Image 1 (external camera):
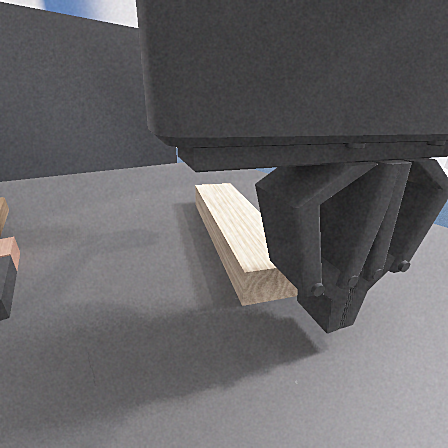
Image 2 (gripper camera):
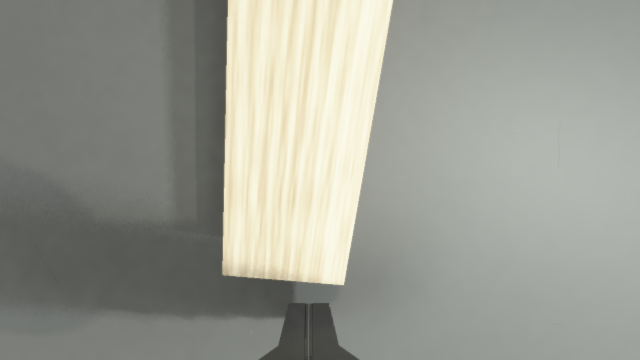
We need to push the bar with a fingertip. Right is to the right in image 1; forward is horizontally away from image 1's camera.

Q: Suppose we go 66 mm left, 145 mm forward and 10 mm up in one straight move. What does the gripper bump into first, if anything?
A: The bar
